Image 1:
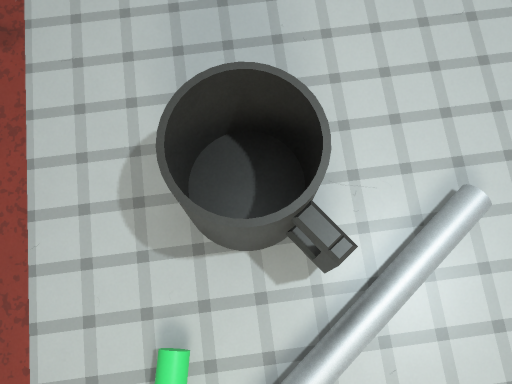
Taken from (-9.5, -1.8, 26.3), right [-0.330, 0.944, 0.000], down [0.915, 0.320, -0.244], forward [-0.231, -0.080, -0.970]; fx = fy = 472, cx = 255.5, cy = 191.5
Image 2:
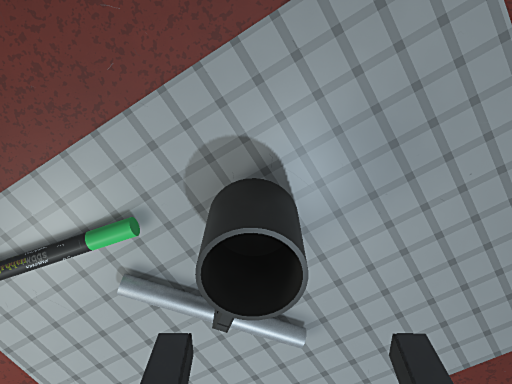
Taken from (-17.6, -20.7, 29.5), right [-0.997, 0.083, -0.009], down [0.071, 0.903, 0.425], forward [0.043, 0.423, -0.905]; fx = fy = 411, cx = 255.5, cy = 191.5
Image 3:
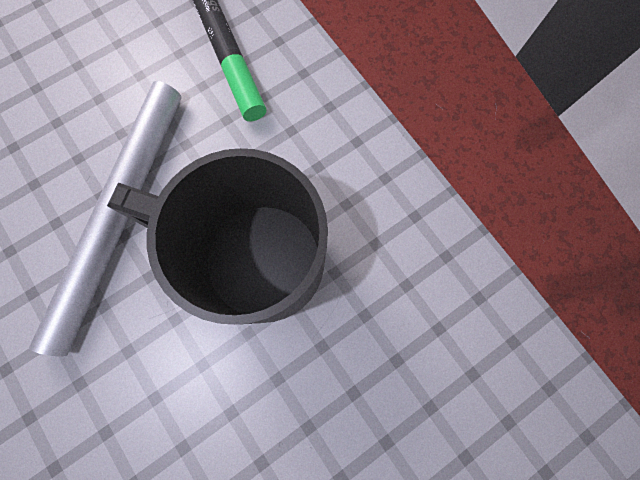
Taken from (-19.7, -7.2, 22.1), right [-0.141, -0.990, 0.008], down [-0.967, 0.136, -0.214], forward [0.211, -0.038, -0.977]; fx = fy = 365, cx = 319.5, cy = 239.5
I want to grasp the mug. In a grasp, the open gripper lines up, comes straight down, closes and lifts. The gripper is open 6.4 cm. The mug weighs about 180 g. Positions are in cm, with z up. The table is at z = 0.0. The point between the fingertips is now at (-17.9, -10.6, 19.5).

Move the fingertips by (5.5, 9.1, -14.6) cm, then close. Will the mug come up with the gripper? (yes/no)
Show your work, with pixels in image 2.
Open fingertips: (167, 290) and (252, 290)
Their height above the table: 4.9 cm
Way in: a finger hits the mug at (268, 318).
Answer: no

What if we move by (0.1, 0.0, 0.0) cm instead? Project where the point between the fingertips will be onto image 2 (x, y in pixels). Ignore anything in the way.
(289, 344)

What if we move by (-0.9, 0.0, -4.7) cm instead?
(304, 259)

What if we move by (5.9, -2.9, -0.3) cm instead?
(93, 276)

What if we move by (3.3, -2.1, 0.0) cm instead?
(181, 298)

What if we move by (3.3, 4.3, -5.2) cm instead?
(219, 332)

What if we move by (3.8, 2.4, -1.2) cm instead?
(192, 373)

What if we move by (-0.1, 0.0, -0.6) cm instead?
(293, 329)

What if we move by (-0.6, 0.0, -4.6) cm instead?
(298, 261)
